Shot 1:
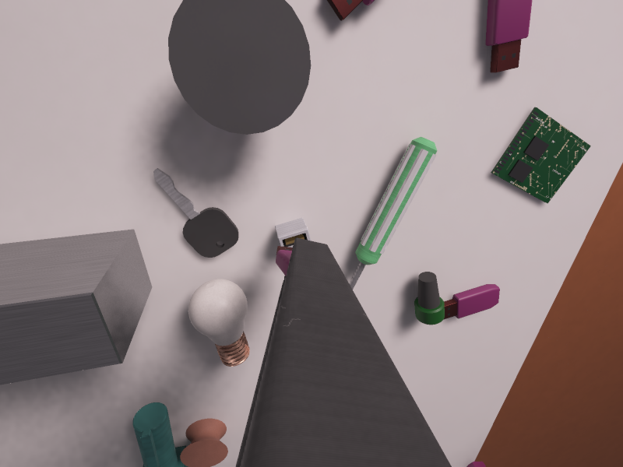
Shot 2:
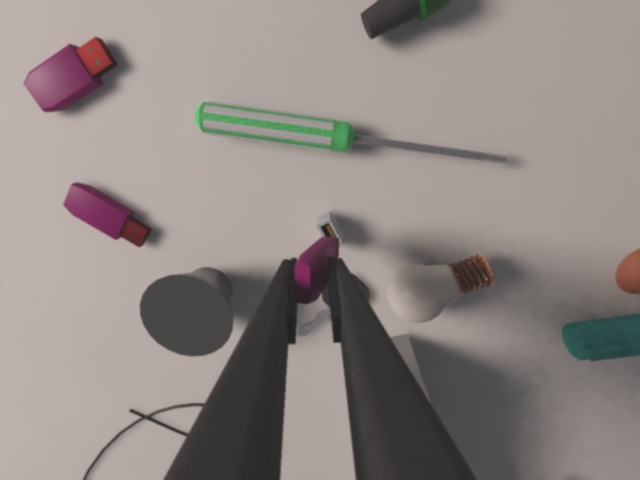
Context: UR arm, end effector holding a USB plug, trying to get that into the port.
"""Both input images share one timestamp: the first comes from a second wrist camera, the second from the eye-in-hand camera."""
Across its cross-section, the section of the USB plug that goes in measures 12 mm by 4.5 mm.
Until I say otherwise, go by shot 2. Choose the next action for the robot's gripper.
Tilt the USB plug's back end 14.3° to the right and 3.6° further from the camera, pivoting on its tip. Turn it 27.8° anticlockwise, as seen from its back end. Move the USB plug 2 mm to the left and 4 mm nearer to the camera. Then slide it straight in.
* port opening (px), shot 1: (294, 240)
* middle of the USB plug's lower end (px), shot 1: (288, 251)
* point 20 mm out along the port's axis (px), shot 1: (302, 260)
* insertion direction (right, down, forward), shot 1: [-0.21, -0.43, 0.88]
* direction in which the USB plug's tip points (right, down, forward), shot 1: [-0.33, -0.21, 0.92]
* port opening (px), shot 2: (330, 235)
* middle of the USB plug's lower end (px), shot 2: (334, 249)
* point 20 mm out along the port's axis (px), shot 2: (329, 250)
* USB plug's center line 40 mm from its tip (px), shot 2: (305, 281)
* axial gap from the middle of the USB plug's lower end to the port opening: 9 mm
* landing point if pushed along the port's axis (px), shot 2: (334, 242)
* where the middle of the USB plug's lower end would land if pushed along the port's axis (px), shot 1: (286, 243)

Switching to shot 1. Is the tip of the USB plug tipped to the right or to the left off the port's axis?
left

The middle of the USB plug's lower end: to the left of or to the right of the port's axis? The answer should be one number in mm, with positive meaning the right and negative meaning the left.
-4
